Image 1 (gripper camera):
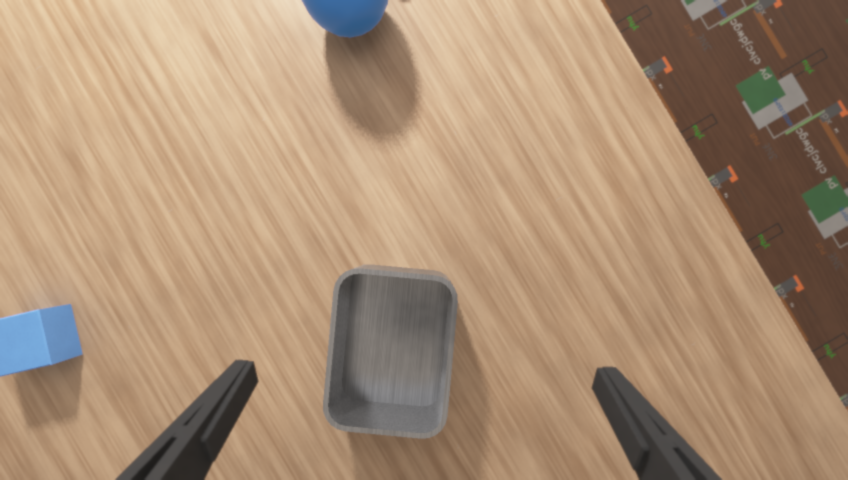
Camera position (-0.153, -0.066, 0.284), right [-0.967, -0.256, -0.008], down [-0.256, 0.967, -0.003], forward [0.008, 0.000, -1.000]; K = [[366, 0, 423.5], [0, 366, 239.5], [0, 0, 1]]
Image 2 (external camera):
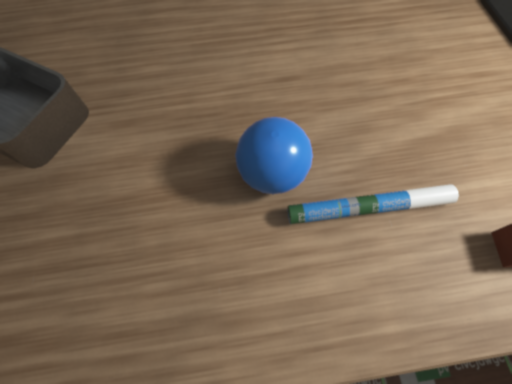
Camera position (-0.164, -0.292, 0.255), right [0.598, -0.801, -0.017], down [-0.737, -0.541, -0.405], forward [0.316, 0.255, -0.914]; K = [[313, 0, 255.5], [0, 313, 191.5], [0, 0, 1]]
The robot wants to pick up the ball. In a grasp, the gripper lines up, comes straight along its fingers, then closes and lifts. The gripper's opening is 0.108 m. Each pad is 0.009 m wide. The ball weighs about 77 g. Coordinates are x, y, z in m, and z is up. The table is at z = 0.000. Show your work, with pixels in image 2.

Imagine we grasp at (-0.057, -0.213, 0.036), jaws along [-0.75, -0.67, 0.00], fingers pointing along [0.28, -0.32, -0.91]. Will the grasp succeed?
Open fingertips: (254, 99) and (266, 214)
Their height above the table: 0.036 m
Way in: clear.
The fingers overlap it by 0.022 m from their tips.
Width at the pads: 0.057 m
Once gripped, the pads press on it about 20° from head-on.
Weight: about 77 g
Center of mass: (273, 156)
The pads can hold that.
Answer: Yes
